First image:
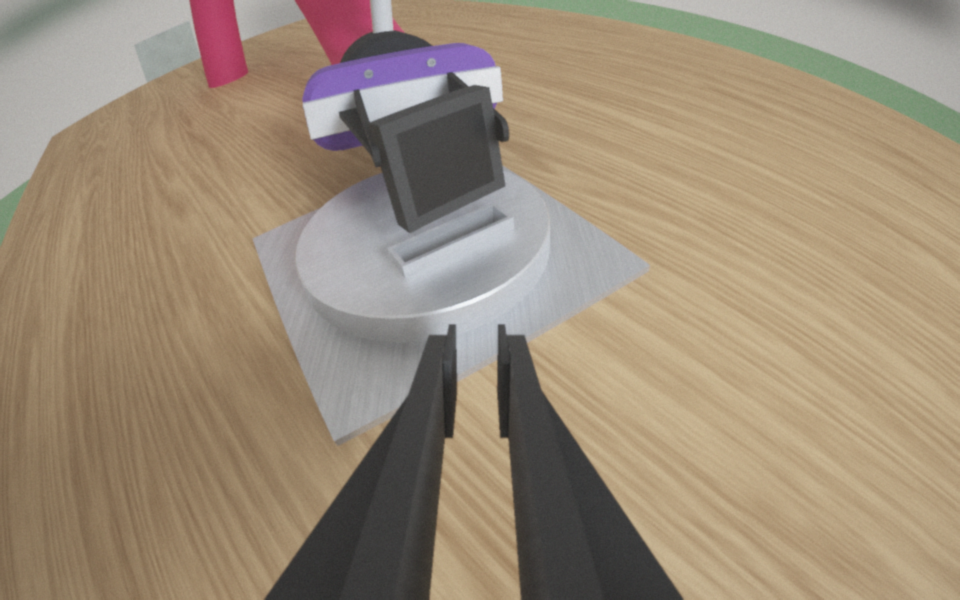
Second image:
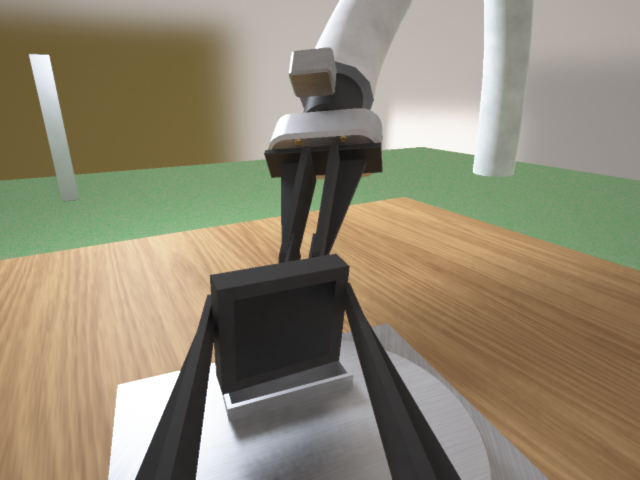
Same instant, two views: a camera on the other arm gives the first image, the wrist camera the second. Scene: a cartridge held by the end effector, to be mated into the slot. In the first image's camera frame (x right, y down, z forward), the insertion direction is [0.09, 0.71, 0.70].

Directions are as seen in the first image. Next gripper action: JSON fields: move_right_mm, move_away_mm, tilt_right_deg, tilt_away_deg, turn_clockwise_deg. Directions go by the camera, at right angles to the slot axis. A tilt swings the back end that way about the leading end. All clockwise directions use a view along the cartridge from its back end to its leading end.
{"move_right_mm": -2.4, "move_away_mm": -5.3, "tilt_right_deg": 4, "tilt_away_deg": -5, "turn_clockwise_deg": 4}
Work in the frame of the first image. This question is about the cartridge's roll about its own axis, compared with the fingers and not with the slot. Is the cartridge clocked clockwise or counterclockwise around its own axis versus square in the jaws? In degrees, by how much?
Counterclockwise, 18.4°
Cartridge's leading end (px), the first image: (453, 204)
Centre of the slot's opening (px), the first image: (451, 232)
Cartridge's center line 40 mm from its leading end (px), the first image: (432, 112)
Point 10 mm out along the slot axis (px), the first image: (448, 211)
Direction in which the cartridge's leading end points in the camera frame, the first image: [0.16, 0.76, 0.63]
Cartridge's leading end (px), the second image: (279, 368)
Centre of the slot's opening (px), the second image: (288, 379)
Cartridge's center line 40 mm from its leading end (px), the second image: (282, 279)
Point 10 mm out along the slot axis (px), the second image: (287, 358)
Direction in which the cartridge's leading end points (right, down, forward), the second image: [-0.07, 0.90, 0.43]
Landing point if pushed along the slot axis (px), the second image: (280, 387)
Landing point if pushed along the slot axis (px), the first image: (456, 223)
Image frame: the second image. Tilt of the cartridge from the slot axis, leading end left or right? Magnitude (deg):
Left, 3.0°
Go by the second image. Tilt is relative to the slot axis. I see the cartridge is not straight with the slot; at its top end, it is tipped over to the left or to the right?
It is tipped to the right.
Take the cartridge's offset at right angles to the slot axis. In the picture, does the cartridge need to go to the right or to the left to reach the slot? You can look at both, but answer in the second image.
It needs to go to the right.
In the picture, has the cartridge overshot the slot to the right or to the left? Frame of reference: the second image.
It has overshot to the left.
